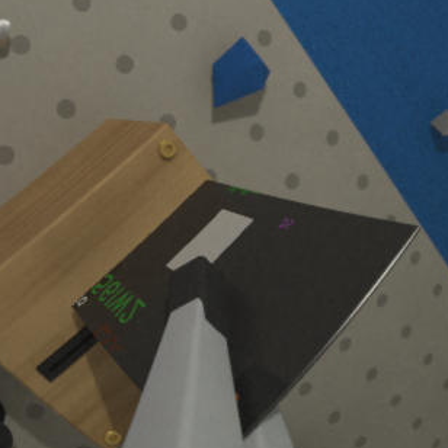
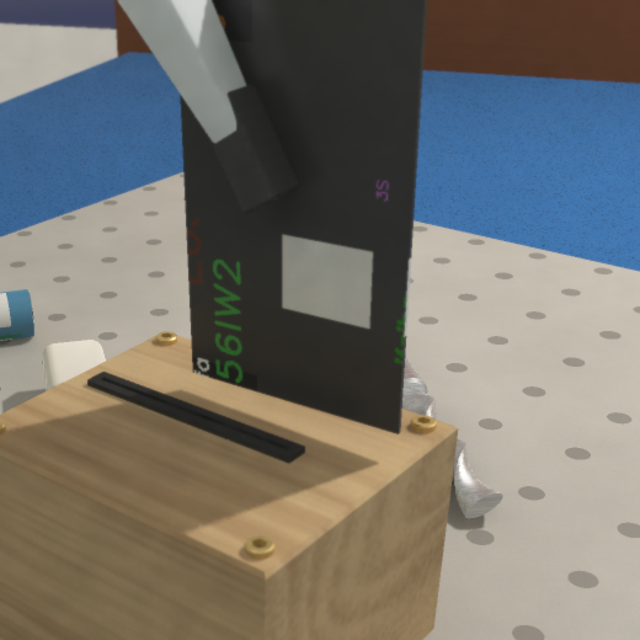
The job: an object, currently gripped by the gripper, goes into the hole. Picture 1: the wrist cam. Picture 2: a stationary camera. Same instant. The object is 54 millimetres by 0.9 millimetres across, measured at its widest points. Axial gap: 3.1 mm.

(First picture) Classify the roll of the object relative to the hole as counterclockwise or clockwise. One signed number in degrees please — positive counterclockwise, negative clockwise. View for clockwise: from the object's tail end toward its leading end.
1.2
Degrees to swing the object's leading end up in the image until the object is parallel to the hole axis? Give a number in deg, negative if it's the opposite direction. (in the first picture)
-1.0
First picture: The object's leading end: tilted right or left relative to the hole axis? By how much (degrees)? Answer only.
1.2° right
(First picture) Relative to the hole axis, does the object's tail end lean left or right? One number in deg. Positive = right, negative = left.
-1.2
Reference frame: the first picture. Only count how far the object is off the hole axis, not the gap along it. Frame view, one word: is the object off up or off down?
up
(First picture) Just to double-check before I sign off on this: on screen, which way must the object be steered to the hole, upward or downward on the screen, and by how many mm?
Downward, 22 mm
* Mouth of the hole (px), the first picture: (118, 311)
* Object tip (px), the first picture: (141, 243)
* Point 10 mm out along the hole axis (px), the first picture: (130, 322)
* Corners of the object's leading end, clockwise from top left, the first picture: (74, 302), (202, 182), (204, 184), (76, 304)
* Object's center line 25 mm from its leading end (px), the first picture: (176, 265)
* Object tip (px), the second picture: (289, 401)
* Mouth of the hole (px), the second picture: (189, 411)
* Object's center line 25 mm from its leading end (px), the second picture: (290, 294)
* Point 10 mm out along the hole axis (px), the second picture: (188, 371)
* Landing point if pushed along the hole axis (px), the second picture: (289, 413)
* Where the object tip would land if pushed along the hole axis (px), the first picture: (137, 241)
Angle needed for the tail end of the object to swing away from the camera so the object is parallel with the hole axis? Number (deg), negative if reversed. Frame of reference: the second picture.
-1.0
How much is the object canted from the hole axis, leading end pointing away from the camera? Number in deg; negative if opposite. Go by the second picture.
-1.0
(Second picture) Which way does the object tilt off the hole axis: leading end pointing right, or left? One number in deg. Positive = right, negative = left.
1.3
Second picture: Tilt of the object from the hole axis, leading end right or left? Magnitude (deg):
1.3° right
